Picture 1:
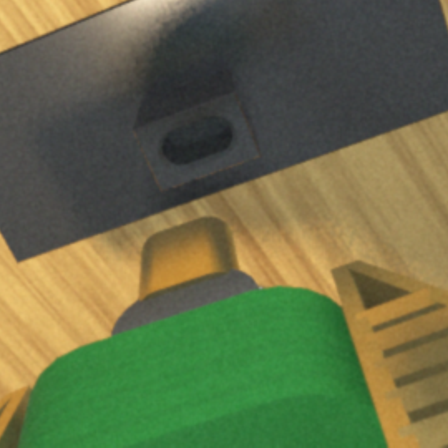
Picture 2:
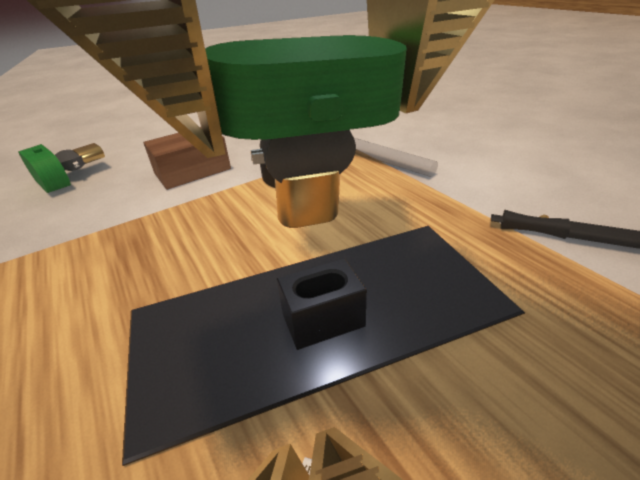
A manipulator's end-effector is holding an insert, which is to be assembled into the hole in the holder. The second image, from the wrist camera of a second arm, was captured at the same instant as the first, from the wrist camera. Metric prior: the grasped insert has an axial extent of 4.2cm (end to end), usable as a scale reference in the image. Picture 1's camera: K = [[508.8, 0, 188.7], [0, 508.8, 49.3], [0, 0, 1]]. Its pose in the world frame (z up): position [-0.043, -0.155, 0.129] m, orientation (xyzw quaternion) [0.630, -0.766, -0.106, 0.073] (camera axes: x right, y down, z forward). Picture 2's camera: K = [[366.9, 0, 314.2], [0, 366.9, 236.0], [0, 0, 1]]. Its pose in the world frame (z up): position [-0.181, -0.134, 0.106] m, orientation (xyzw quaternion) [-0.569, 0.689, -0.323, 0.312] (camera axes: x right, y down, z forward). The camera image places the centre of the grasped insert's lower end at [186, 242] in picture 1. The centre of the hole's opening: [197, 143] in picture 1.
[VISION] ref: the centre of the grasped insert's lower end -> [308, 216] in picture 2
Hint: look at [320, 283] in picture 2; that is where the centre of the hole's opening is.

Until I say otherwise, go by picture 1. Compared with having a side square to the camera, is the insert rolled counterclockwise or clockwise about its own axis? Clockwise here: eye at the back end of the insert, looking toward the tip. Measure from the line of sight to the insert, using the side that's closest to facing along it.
counterclockwise
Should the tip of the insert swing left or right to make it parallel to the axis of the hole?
right
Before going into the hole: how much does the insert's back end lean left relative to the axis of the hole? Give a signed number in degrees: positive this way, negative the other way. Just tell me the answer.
-4
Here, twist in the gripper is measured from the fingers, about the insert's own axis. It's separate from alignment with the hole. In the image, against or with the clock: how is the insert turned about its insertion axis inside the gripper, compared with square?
with the clock
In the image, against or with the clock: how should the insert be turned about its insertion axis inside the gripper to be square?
against the clock
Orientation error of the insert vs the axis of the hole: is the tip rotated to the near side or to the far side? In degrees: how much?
near side, 1 degree
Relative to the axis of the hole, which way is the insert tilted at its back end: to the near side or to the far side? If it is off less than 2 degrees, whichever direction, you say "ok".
ok
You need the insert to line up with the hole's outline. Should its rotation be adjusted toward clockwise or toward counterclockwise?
It should be adjusted toward counterclockwise.
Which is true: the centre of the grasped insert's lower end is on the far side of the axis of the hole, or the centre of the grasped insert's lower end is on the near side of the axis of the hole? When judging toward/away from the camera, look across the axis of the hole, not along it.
far side
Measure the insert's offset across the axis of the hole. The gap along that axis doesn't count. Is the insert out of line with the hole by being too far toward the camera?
No
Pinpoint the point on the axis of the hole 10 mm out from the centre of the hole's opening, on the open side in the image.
[196, 164]
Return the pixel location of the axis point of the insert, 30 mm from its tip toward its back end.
[197, 401]
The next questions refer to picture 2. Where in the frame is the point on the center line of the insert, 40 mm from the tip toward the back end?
[307, 56]
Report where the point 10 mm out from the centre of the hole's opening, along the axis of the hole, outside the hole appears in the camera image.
[318, 260]
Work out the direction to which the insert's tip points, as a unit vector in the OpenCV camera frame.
[-0.01, 0.79, 0.62]
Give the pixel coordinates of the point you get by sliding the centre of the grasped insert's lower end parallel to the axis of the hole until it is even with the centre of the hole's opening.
[315, 294]
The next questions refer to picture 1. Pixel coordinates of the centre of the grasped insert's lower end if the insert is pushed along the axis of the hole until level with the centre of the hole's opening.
[190, 163]
